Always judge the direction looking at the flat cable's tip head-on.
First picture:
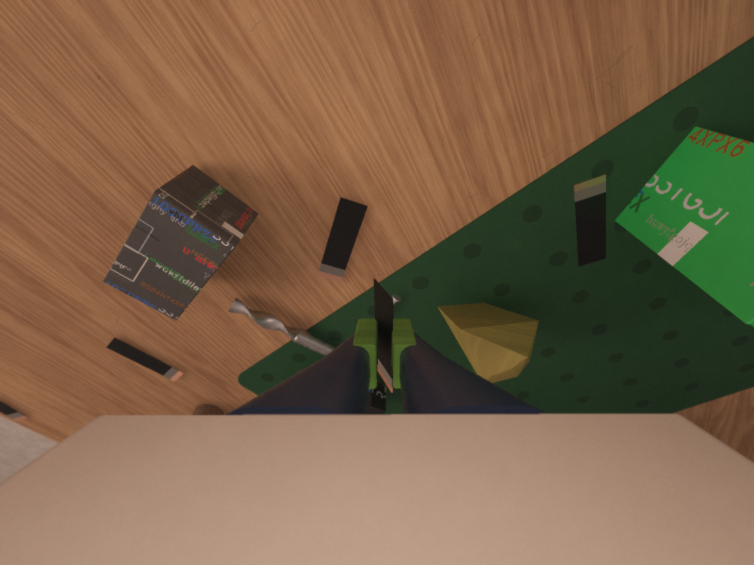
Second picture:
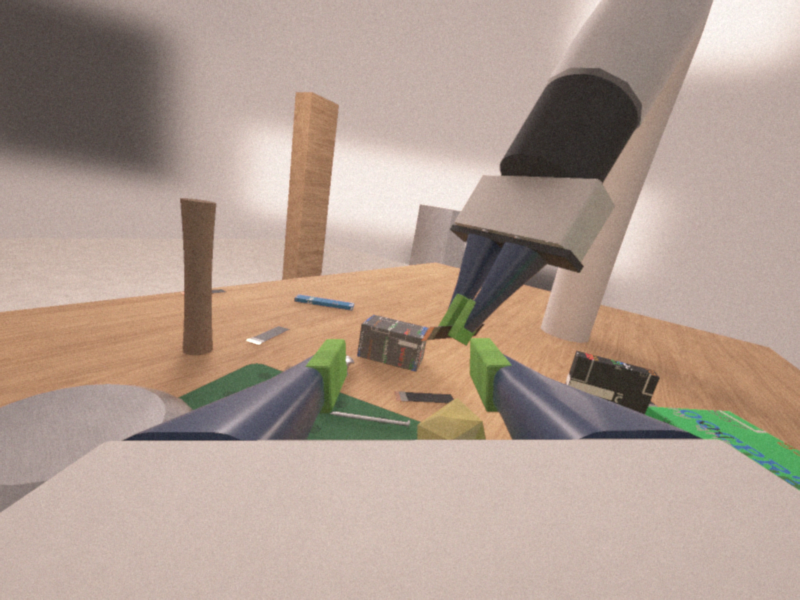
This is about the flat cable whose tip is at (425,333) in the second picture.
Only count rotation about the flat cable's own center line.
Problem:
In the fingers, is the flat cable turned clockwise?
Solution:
yes

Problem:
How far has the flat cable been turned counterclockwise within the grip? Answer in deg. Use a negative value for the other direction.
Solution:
-27

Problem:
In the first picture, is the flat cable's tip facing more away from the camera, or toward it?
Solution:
away
